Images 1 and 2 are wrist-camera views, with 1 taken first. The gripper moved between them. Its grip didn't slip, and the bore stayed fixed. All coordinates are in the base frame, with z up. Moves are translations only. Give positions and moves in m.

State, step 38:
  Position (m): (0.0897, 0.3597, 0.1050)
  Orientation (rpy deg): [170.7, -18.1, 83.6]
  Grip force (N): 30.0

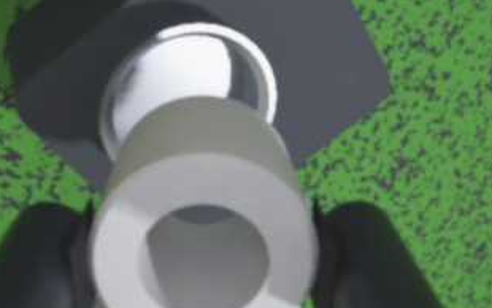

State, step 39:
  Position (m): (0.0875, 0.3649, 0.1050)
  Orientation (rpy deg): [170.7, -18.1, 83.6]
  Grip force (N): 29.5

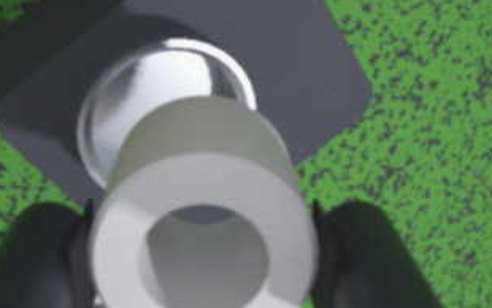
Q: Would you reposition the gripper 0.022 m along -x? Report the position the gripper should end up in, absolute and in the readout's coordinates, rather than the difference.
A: (0.0655, 0.3649, 0.1050)
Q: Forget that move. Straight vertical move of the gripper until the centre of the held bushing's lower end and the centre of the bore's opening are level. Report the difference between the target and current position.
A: (0.0000, 0.0000, -0.0244)
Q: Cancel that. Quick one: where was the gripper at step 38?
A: (0.0897, 0.3597, 0.1050)
